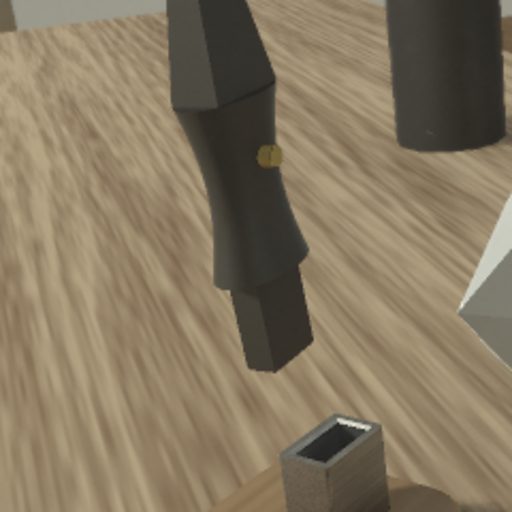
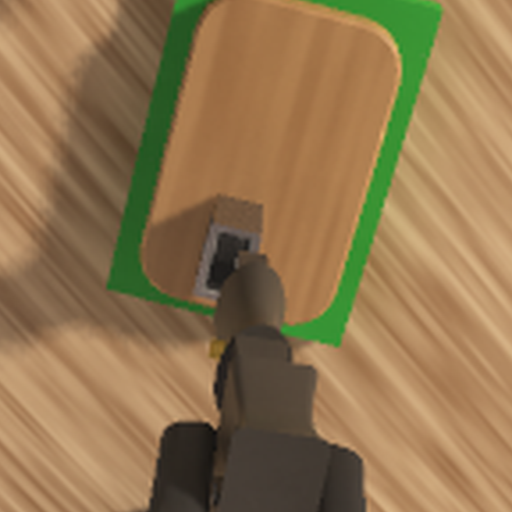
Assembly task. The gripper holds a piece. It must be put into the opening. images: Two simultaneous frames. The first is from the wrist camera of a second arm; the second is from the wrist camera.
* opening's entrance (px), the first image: (331, 439)
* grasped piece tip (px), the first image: (281, 356)
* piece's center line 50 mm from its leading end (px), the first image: (212, 31)
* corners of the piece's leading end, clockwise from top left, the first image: (249, 369), (287, 340), (312, 342), (275, 373)
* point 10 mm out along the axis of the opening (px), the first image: (324, 385)
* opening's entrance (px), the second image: (227, 265)
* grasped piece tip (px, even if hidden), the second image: (247, 279)
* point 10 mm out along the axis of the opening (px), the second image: (224, 286)
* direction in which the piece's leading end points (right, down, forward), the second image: [-0.08, -0.24, 0.97]
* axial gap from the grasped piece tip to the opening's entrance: 17.0 mm
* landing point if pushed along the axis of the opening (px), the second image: (250, 243)
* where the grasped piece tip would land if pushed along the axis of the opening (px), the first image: (294, 451)
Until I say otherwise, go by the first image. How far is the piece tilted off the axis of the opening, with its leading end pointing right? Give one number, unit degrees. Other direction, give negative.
4.0
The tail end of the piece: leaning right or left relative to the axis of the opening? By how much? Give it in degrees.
left, 4.0°
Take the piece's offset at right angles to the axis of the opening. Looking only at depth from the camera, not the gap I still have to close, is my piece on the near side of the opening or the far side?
It's on the near side.
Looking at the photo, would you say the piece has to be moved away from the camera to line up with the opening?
Yes
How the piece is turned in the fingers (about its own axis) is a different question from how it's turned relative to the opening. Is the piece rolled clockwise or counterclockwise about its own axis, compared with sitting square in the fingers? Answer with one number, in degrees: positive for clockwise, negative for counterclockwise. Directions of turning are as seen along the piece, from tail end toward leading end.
-0.1
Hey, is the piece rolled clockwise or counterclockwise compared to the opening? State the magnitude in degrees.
counterclockwise, 4.1°
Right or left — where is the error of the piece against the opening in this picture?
Left
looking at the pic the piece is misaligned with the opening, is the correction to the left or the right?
to the right
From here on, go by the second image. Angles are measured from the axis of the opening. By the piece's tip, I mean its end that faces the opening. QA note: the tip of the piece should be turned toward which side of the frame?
Right
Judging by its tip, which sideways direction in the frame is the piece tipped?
Left
